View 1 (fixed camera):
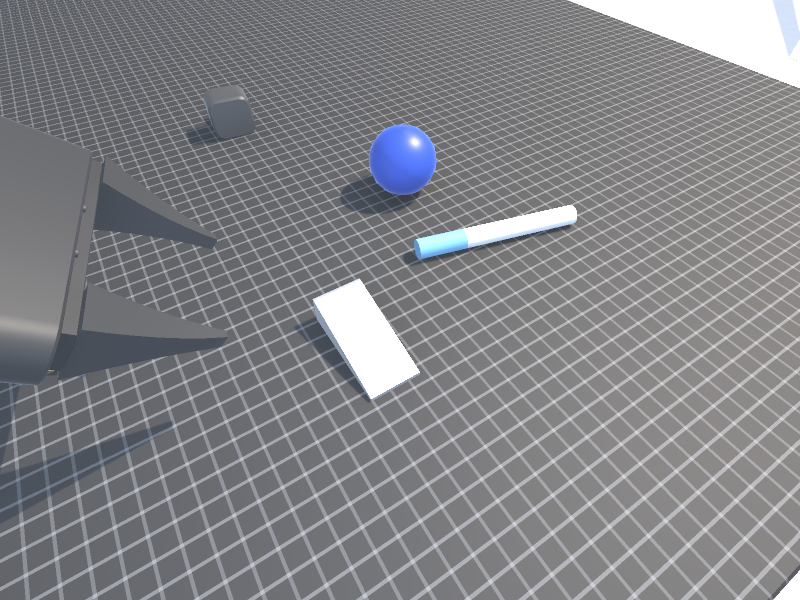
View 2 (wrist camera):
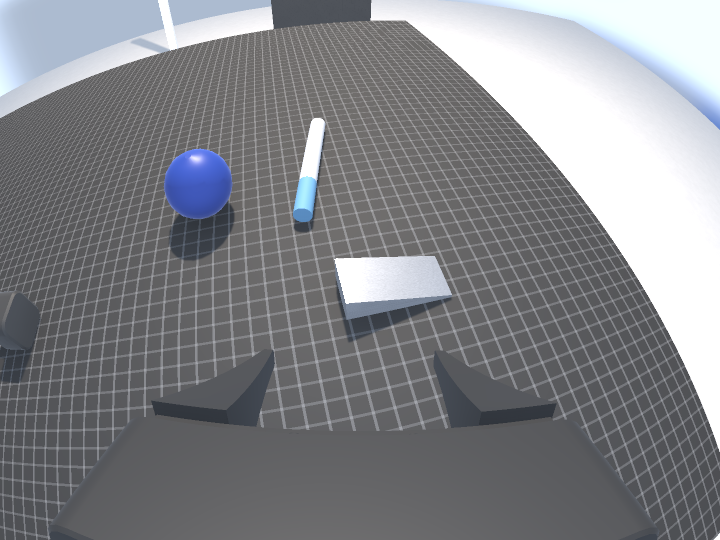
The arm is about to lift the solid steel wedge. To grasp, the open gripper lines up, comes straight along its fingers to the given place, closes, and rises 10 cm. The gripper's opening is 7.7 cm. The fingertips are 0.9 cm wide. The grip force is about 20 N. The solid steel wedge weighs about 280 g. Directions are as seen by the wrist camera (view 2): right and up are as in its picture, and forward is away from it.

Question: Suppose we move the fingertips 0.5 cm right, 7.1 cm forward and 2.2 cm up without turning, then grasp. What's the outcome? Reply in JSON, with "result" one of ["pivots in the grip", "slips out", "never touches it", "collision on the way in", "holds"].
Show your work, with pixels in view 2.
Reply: Open fingertips: (305, 299) and (421, 300)
Their height above the table: 1.3 cm
Way in: clear.
The fingers overlap it by 1.2 cm from their tips.
They meet a corner or a slope.
That's too steep for friction to hold.
Answer: {"result": "slips out"}

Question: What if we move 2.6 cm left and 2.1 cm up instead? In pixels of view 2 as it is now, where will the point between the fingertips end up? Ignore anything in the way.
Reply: (298, 315)

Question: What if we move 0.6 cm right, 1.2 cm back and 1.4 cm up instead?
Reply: (367, 335)

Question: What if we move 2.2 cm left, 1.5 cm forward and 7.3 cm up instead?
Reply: (310, 210)

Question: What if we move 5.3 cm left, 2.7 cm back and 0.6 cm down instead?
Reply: (227, 383)
